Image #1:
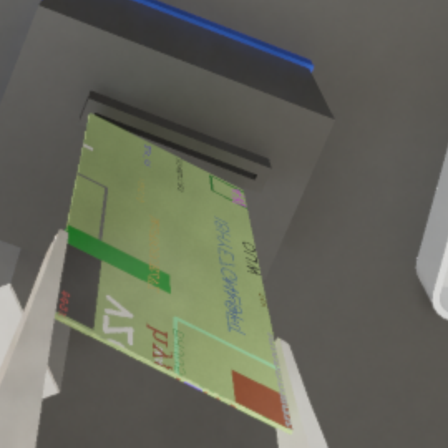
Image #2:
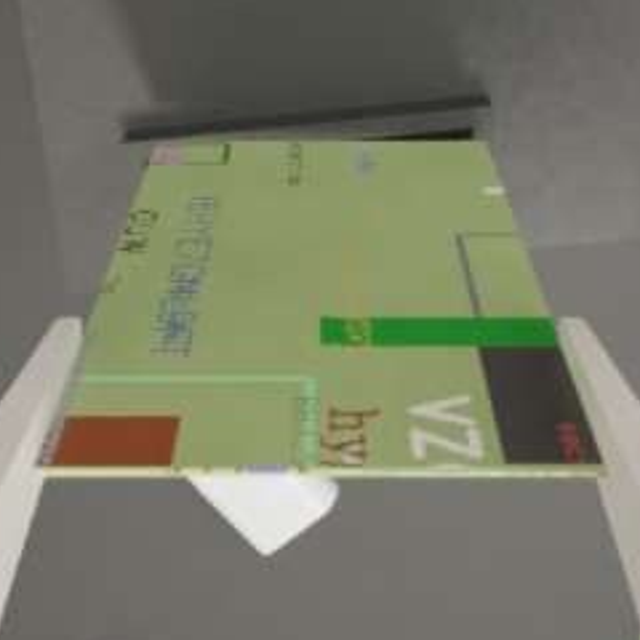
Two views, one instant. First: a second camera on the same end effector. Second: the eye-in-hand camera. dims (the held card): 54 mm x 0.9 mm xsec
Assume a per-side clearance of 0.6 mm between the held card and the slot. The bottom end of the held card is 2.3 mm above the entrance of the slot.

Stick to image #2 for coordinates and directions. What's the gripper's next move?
Turn the held card 6.1 deg counterclockwise, as seen from its tail end. Move the held card 2.1 mm left and 2.1 mm to the far side. Then push it straight in.

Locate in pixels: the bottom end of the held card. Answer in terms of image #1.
(166,152)

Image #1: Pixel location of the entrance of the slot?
(175,146)

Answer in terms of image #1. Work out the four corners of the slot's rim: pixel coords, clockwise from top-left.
(96,112), (256,174), (254,180), (93,118)

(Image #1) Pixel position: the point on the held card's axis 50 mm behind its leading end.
(168,256)

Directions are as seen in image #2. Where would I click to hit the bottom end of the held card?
(321,143)

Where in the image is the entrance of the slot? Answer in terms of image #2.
(309,150)

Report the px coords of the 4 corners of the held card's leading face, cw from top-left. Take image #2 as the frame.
(166,140), (477,141), (476,146), (166,146)

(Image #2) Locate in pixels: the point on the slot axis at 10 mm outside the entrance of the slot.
(308,173)

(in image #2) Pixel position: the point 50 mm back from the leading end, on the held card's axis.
(320,289)

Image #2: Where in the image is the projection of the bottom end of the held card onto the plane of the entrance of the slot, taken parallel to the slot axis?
(321,138)

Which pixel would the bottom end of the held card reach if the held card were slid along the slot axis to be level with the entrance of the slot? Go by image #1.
(166,149)

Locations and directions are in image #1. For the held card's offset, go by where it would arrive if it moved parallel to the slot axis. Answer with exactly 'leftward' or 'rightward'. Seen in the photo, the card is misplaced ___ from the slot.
leftward
